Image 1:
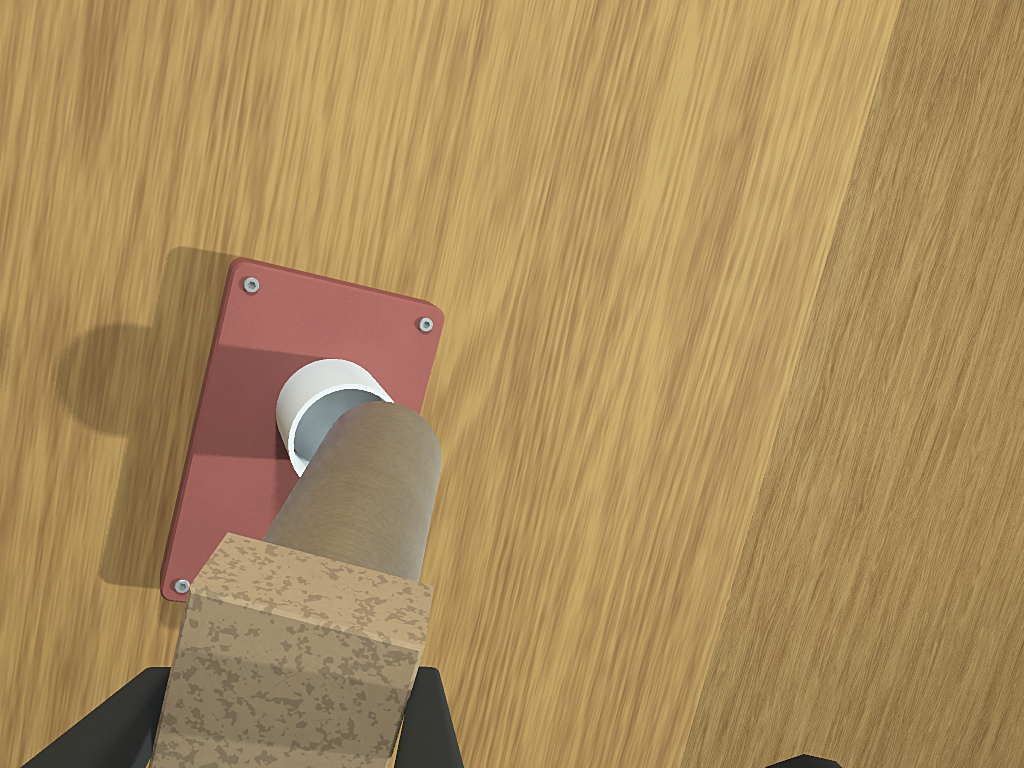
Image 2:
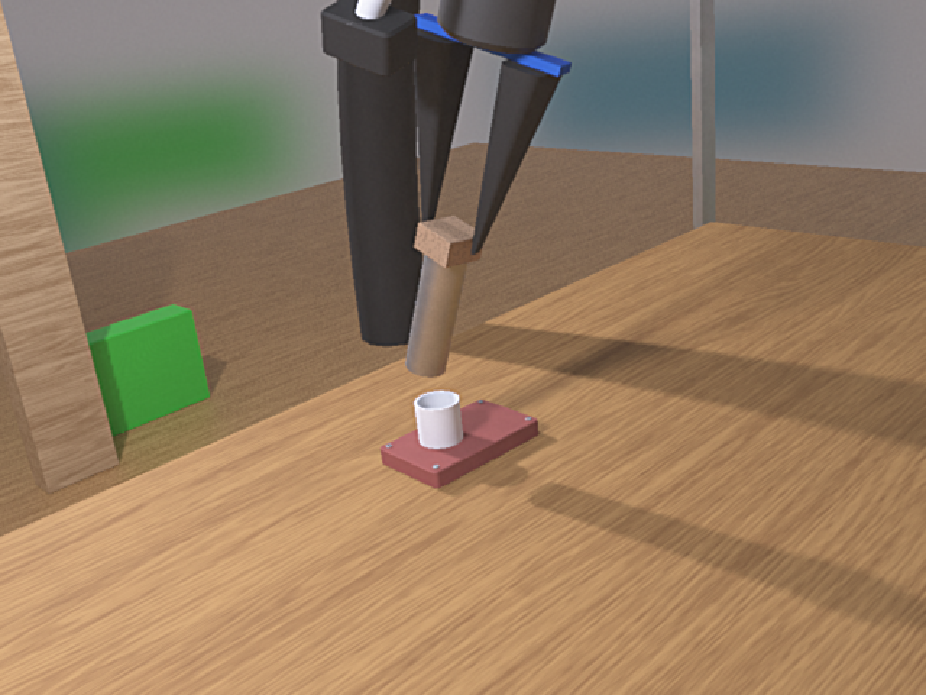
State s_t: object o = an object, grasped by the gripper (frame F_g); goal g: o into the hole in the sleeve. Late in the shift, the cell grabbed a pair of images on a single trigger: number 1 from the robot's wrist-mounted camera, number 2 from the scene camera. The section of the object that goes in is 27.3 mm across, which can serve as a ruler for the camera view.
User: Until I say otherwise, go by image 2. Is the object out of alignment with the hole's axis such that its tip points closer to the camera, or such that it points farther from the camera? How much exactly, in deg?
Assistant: 12° farther
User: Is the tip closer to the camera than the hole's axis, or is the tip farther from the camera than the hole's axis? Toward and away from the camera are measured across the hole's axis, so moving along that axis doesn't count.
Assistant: closer
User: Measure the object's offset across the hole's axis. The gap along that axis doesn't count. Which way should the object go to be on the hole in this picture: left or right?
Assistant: right
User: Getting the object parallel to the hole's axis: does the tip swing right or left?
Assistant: right
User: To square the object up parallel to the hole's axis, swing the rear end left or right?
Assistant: left
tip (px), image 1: (382,458)
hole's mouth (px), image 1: (349,441)
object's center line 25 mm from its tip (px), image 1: (366,498)
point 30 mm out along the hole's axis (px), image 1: (372,481)
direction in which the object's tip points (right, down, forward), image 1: [-0.01, -0.25, 0.97]
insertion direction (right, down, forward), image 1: [-0.34, -0.24, 0.91]
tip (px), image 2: (425,365)
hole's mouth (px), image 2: (436,400)
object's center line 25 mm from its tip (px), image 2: (431,334)
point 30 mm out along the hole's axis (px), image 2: (431,359)
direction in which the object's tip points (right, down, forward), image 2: [-0.18, 0.84, 0.52]
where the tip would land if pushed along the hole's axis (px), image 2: (429,402)
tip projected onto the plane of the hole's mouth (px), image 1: (360,425)
